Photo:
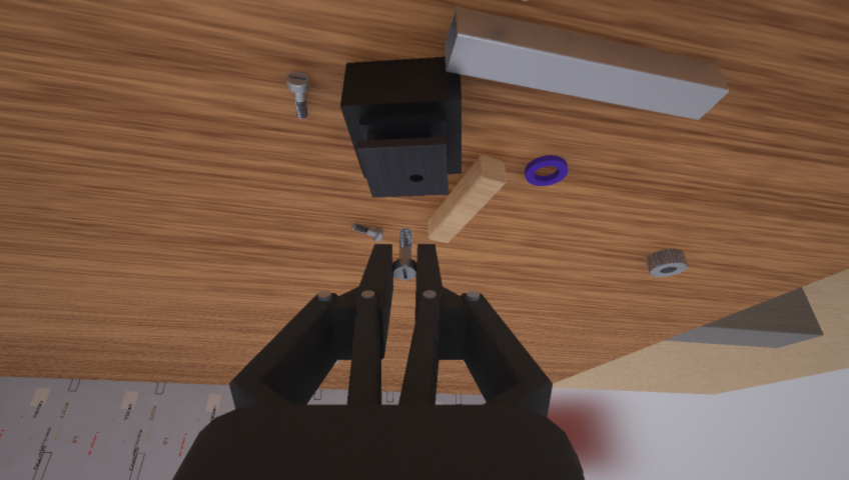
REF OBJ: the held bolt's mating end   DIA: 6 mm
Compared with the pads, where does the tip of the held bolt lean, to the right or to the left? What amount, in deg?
left, 1 deg
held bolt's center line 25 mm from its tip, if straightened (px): (404, 278)
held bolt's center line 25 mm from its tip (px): (404, 272)
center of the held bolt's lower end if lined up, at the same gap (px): (415, 223)
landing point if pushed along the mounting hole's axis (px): (407, 188)
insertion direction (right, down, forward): [0.01, -0.88, 0.48]
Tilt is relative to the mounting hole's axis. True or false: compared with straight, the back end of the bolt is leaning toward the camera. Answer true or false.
true
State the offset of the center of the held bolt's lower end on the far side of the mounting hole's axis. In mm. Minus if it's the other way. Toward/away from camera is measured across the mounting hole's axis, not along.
+8.4
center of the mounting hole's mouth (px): (416, 179)
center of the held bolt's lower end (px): (405, 231)
